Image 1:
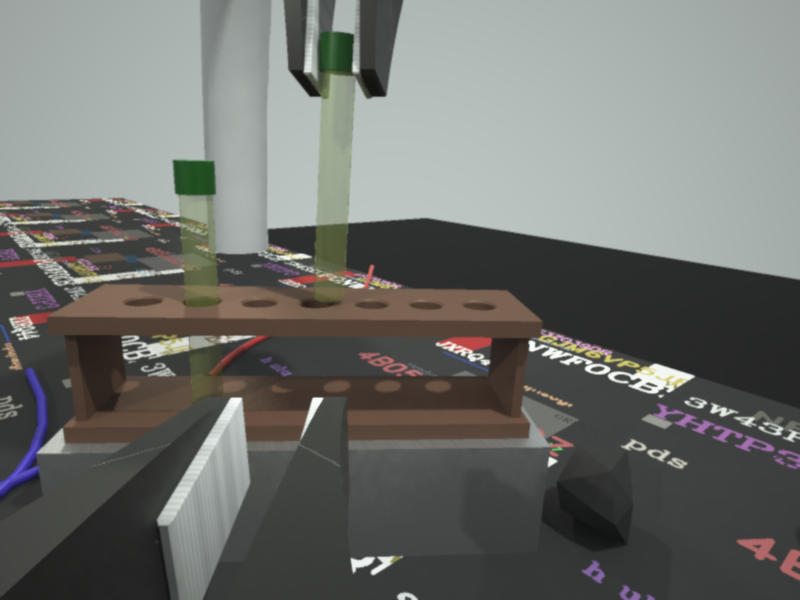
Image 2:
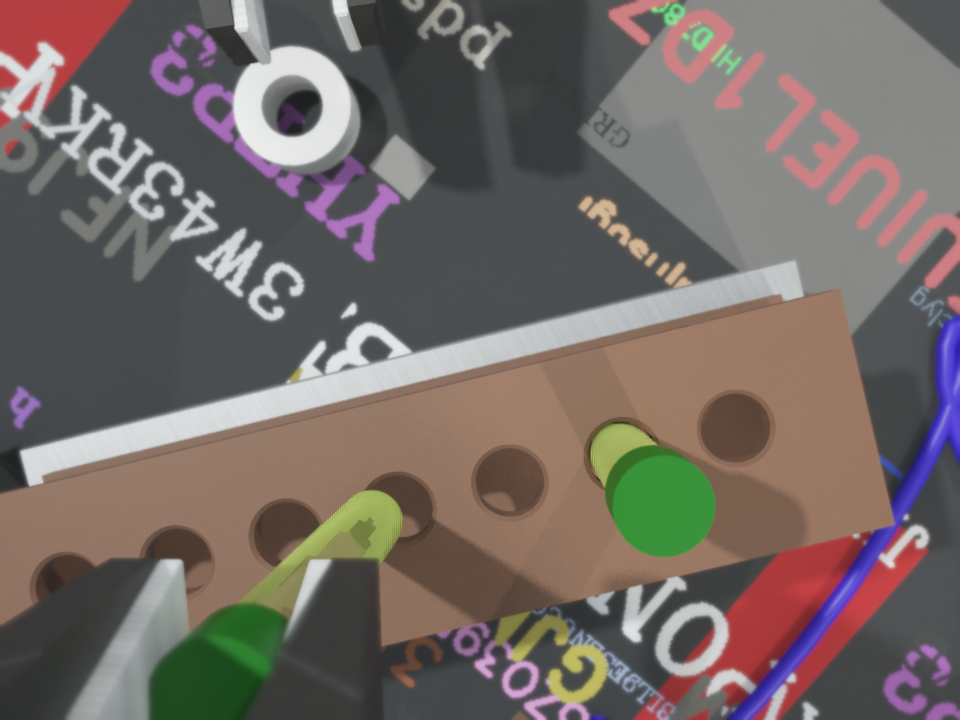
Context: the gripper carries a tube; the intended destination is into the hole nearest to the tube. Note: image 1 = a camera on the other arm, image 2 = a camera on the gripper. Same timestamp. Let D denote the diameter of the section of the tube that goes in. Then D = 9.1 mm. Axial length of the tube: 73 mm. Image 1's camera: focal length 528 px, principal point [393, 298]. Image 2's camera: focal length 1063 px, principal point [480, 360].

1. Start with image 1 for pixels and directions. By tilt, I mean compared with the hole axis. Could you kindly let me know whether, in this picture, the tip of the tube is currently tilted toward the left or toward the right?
The tip is tilted toward the left.
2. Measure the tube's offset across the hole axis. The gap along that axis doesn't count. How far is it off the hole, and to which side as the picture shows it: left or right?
4 mm to the right
